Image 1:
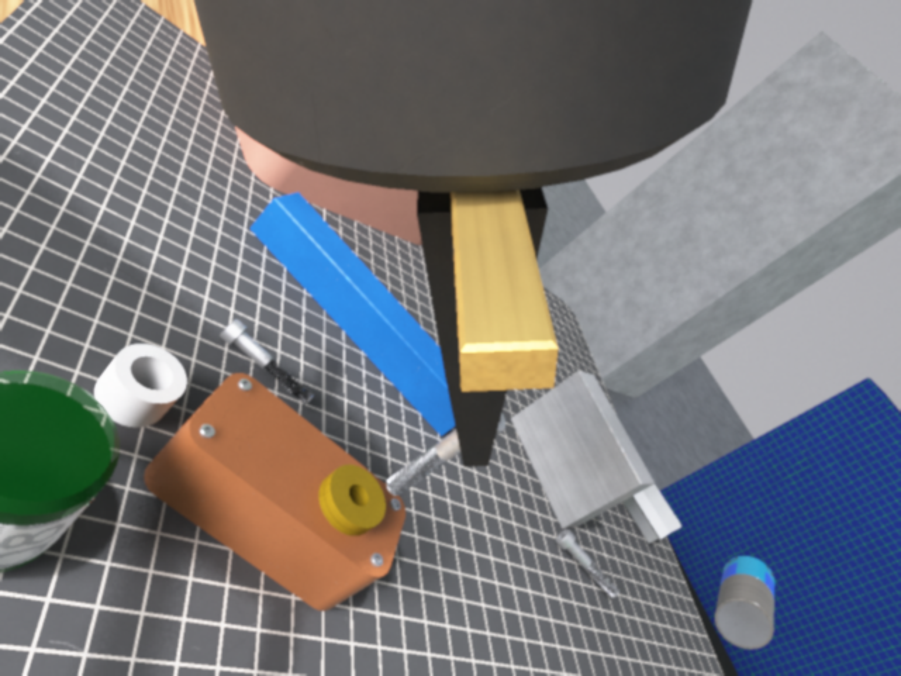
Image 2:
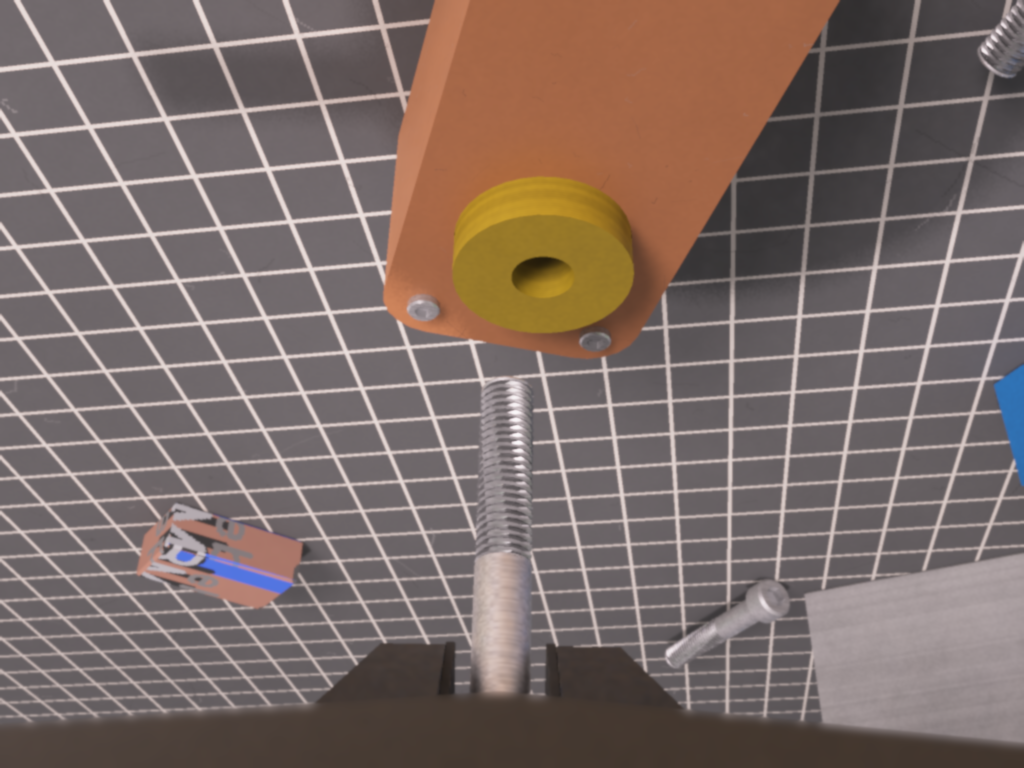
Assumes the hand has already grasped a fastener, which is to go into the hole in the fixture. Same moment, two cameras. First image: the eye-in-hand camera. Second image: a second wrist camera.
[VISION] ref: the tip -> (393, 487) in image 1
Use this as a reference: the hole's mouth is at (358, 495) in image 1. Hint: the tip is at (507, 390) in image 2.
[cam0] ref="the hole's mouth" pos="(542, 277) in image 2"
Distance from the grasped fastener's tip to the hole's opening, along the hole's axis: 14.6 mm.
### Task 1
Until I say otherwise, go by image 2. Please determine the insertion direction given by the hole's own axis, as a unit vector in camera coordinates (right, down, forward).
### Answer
[0.01, -0.82, 0.58]

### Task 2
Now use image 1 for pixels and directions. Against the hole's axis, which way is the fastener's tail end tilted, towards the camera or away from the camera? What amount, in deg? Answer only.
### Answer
0 degrees

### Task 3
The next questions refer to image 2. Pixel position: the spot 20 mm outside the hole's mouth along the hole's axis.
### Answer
(543, 419)

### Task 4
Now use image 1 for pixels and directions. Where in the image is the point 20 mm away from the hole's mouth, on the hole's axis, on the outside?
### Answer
(399, 464)

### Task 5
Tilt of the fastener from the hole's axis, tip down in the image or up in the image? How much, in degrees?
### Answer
0 degrees

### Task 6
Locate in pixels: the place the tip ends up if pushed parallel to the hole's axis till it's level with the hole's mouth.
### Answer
(363, 509)

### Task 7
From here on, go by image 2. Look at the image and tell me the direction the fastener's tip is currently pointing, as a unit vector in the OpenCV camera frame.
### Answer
[0.02, -0.82, 0.58]

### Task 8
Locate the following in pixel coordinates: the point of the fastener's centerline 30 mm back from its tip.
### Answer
(501, 642)

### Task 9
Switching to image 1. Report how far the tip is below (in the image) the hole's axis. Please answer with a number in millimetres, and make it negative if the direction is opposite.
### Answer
+4.3

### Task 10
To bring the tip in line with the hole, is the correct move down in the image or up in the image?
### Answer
Up

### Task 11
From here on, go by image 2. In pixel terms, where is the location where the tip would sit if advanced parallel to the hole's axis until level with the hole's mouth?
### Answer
(509, 289)

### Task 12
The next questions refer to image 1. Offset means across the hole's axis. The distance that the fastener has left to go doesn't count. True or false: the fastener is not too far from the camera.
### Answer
True

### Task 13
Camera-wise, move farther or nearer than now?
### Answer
Farther
